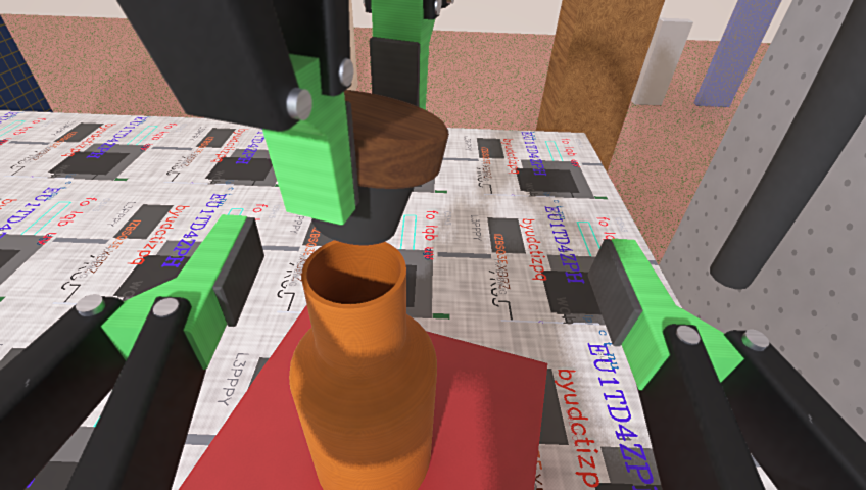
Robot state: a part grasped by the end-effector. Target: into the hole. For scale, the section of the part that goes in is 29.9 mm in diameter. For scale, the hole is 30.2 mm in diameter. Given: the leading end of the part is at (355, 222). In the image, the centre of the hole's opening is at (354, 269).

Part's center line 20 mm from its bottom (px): (364, 159)
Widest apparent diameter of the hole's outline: 94 px
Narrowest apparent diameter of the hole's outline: 64 px
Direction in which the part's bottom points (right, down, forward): [-0.21, 0.85, 0.49]
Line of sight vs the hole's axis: 46°
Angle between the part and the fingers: 14°
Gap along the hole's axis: 18.9 mm
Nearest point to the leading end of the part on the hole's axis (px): (349, 223)
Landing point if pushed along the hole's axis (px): (359, 268)
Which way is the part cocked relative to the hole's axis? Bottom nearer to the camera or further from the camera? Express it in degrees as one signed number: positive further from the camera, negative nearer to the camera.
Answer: -7
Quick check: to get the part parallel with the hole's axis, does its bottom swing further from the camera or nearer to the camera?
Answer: Further
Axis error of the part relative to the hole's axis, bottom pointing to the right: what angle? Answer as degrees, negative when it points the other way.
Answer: -12
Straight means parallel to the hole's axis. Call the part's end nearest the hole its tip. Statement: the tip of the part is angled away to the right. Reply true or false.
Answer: false
